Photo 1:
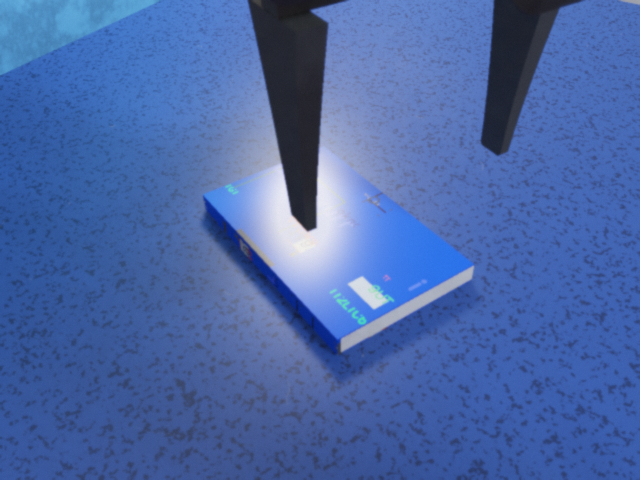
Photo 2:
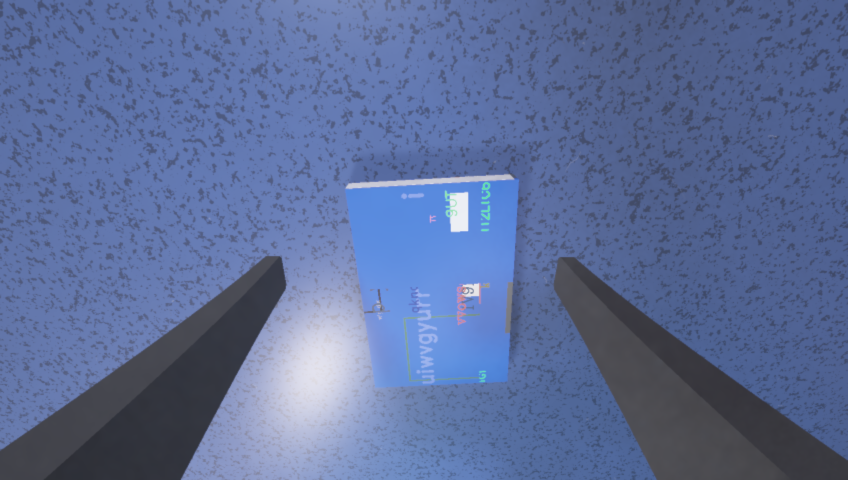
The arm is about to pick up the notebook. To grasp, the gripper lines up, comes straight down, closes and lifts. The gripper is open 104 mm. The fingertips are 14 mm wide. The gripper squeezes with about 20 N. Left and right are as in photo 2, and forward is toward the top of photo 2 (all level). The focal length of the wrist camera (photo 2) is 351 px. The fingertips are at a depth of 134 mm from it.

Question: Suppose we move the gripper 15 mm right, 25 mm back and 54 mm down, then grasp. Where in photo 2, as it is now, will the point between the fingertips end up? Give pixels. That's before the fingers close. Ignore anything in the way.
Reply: (448, 262)

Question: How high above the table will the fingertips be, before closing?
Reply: 17 mm

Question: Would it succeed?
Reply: No
